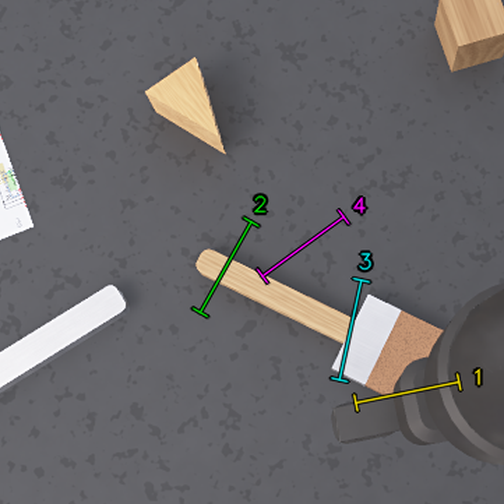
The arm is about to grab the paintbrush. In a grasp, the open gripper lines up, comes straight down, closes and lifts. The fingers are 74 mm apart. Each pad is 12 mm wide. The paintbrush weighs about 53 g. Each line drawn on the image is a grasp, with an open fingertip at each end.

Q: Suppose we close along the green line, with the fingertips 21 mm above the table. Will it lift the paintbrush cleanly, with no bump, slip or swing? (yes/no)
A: no
